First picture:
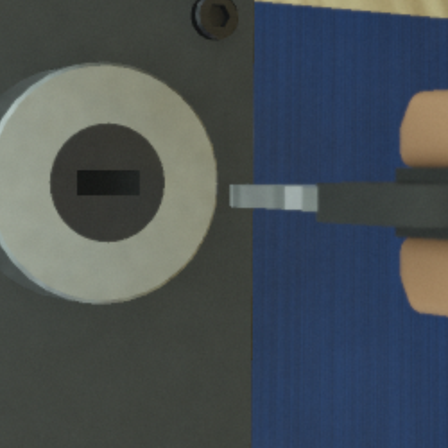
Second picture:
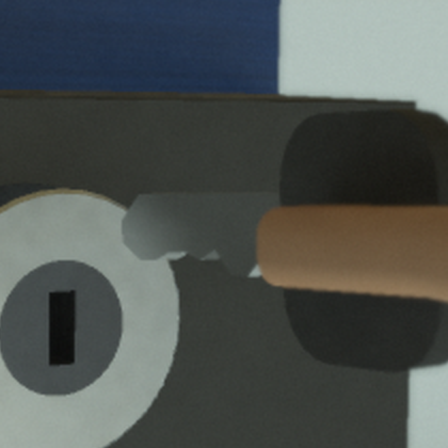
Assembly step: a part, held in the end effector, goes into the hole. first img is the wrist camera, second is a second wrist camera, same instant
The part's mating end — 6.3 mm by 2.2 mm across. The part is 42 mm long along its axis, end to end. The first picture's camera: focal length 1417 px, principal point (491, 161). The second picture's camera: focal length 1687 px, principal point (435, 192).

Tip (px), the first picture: (238, 195)
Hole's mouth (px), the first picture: (108, 182)
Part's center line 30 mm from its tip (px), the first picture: (419, 201)
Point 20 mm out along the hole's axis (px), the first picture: (190, 182)
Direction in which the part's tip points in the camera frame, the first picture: [-0.65, 0.00, 0.76]
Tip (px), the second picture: (133, 230)
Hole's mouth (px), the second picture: (61, 328)
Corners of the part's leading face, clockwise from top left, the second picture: (121, 220), (144, 218), (145, 241), (122, 242)
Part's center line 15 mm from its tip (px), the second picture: (231, 234)
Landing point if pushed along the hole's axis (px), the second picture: (75, 220)
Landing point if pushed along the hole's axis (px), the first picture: (195, 194)
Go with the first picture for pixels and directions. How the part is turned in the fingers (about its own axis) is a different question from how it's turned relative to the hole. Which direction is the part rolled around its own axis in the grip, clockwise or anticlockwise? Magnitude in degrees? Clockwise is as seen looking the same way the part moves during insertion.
0.0°
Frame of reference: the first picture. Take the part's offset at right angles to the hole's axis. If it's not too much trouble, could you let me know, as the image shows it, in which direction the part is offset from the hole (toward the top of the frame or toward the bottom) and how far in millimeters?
Toward the bottom of the frame, 1.3 mm
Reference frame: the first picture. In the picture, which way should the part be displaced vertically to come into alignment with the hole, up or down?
Up
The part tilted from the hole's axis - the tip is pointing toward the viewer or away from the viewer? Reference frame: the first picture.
Toward
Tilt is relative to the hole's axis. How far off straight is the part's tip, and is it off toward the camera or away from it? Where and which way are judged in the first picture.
4.0°, toward the camera
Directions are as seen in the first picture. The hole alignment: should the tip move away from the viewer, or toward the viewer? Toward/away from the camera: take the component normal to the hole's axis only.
Toward
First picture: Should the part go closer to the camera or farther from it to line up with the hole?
Closer
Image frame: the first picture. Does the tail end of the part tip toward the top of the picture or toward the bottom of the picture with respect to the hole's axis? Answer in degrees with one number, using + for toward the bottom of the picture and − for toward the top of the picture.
0.8
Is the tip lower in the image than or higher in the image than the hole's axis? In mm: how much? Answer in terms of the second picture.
Higher, 9.7 mm
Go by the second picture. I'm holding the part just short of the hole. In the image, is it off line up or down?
up
